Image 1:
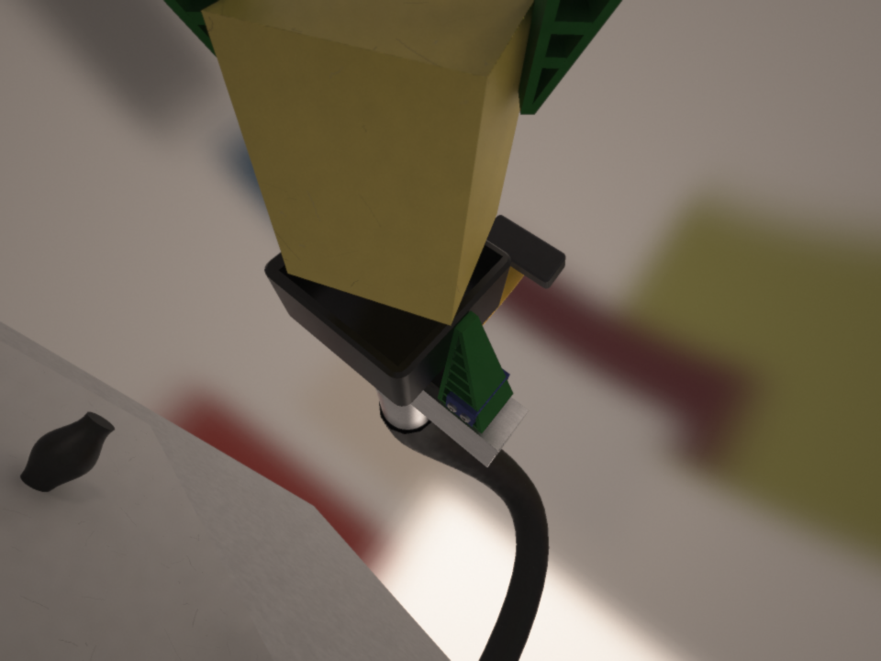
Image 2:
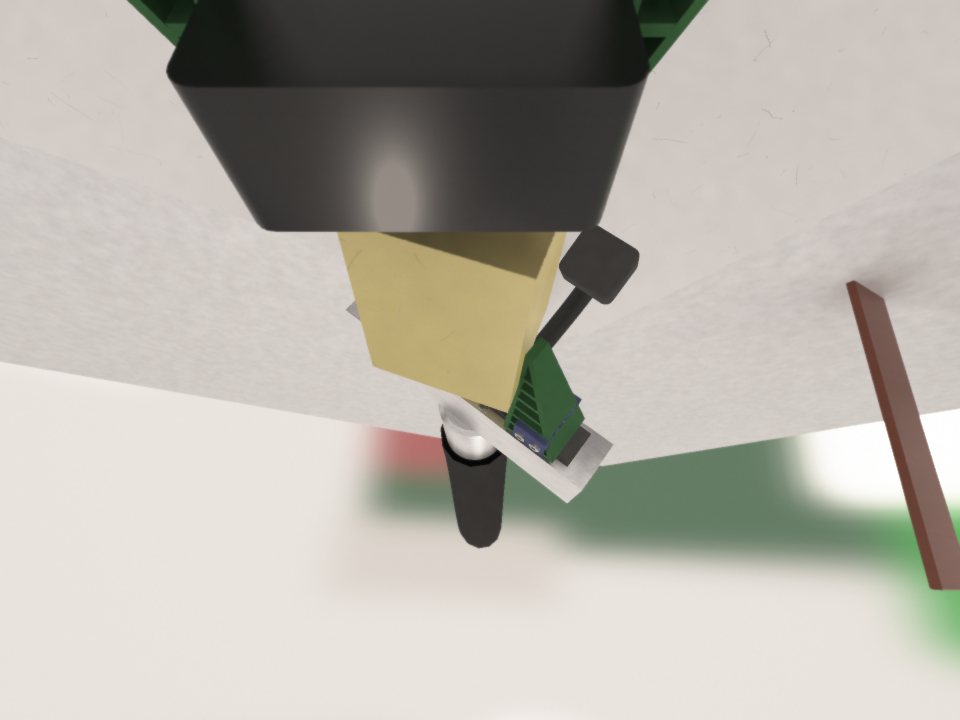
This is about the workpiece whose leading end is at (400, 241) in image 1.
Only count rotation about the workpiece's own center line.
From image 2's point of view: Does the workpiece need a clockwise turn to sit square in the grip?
yes
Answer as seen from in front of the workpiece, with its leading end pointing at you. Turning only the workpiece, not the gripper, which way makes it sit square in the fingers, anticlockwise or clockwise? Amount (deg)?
clockwise, 18°
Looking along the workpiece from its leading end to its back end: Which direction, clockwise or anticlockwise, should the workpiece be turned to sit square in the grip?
clockwise
